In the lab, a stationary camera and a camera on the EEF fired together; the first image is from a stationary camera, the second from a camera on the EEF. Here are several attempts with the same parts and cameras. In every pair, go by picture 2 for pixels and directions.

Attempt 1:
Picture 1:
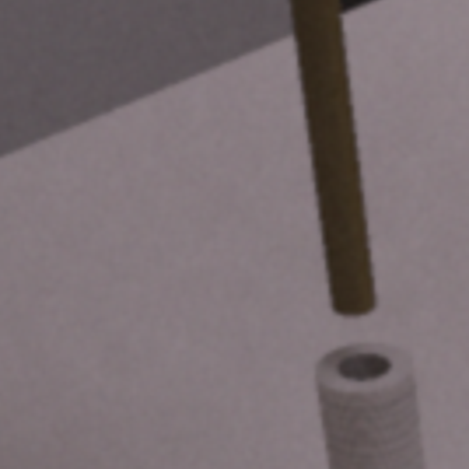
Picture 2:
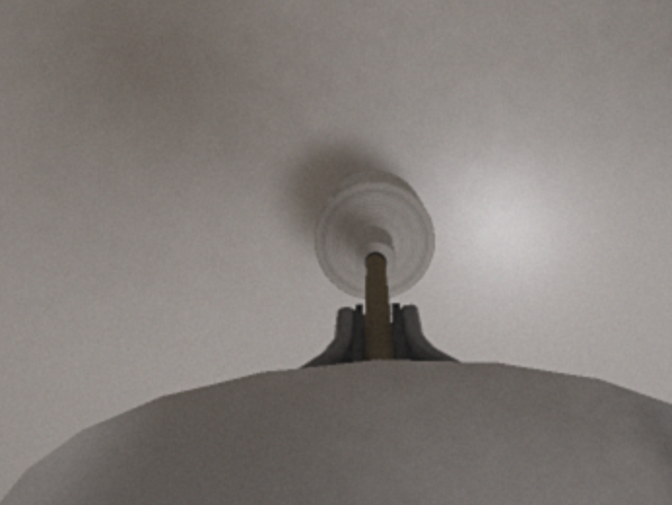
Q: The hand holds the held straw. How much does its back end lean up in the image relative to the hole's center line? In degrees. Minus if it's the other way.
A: 0
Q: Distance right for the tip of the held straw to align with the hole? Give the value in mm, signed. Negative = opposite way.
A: 0
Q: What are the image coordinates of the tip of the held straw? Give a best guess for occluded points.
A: (375, 264)
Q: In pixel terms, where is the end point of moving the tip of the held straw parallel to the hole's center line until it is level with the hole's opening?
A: (375, 257)
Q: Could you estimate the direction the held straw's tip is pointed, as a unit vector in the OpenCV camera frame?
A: [0.07, -0.13, 0.99]

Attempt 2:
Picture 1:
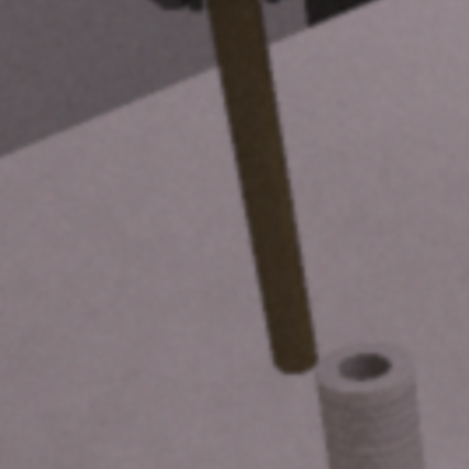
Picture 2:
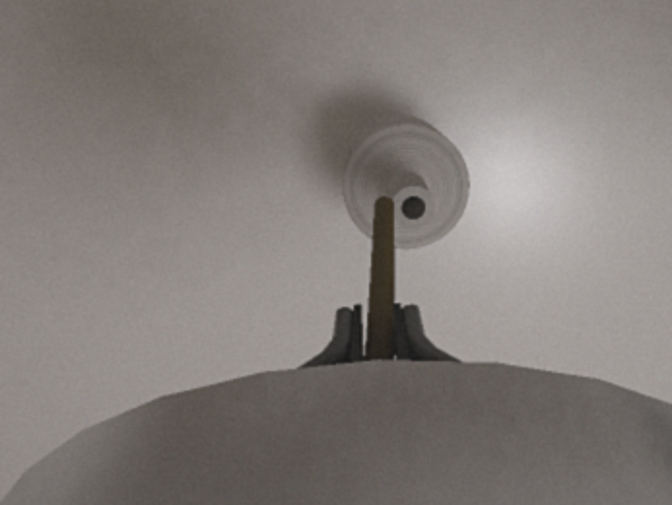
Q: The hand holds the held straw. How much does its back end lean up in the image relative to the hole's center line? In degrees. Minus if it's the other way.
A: -15
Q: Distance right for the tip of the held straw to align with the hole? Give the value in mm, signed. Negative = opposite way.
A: 10
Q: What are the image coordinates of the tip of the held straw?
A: (384, 205)
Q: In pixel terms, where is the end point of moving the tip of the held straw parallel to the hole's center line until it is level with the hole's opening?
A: (384, 204)
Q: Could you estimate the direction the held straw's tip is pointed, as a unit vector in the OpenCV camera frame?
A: [0.09, -0.43, 0.90]

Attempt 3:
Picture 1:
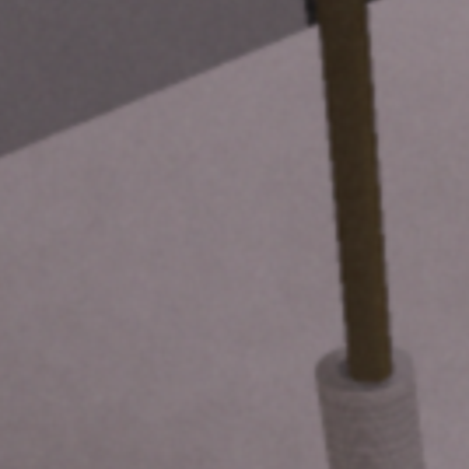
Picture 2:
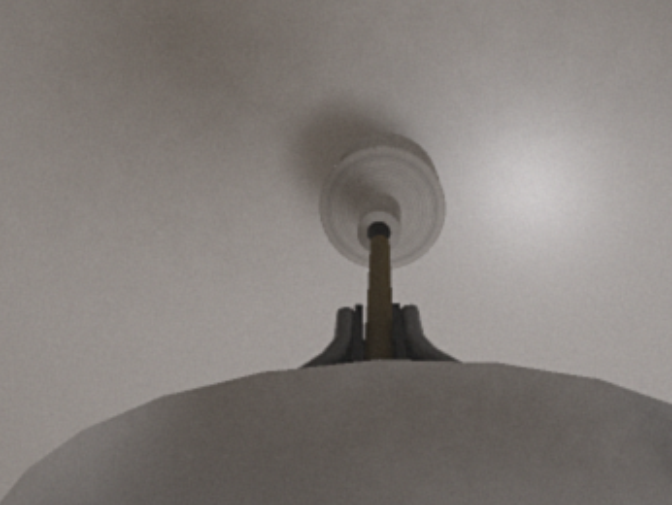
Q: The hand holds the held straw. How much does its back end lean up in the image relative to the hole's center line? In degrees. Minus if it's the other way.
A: -2
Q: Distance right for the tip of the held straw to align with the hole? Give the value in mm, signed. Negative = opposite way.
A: 0
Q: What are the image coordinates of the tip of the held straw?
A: (379, 244)
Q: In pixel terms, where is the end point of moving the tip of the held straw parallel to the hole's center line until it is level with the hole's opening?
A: (380, 243)
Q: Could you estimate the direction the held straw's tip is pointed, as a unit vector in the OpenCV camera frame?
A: [0.08, -0.23, 0.97]

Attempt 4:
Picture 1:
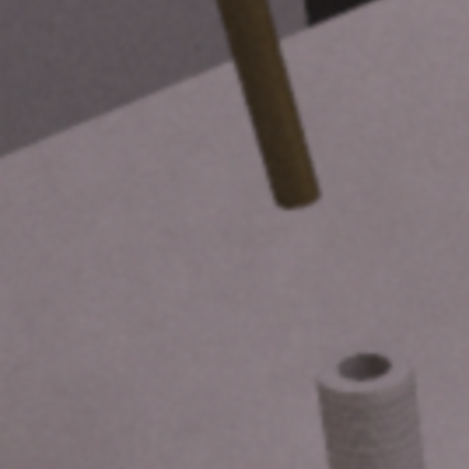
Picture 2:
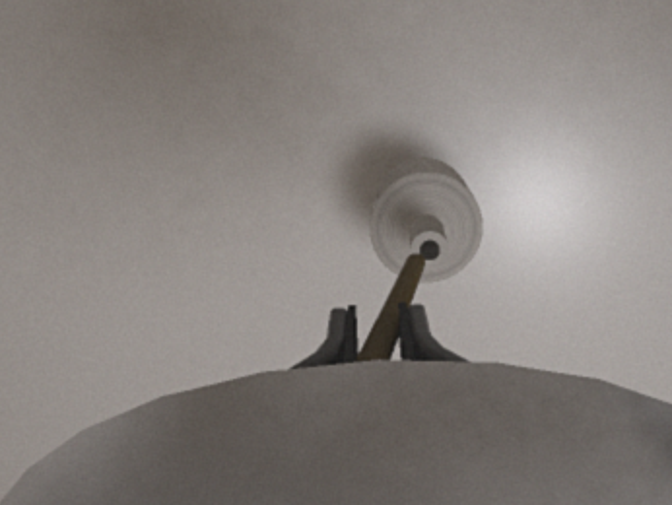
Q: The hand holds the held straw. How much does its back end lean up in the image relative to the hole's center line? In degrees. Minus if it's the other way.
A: 2
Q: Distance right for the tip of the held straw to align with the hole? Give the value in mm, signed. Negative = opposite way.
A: 6
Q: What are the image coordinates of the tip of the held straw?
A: (415, 262)
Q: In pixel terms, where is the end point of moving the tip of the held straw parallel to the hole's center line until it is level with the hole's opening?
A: (414, 242)
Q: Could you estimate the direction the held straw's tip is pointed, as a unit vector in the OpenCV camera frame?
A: [0.24, -0.14, 0.96]

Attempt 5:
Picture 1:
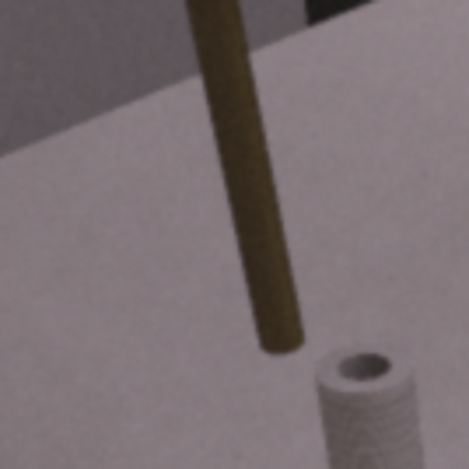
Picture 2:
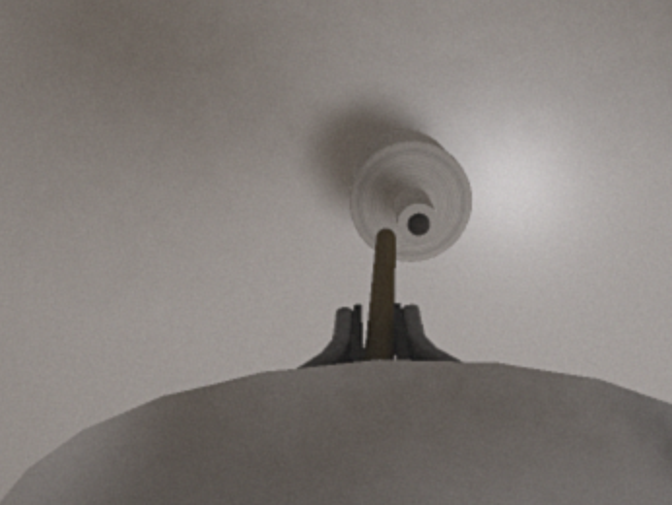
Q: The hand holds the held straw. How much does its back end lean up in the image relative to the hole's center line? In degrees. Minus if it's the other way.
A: -4
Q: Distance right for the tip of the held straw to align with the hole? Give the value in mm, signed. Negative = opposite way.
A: 11
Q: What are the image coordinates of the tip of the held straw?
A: (385, 237)
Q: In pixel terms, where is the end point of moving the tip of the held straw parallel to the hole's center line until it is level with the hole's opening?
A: (385, 231)
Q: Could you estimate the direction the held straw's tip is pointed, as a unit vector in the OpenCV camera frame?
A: [0.11, -0.27, 0.96]
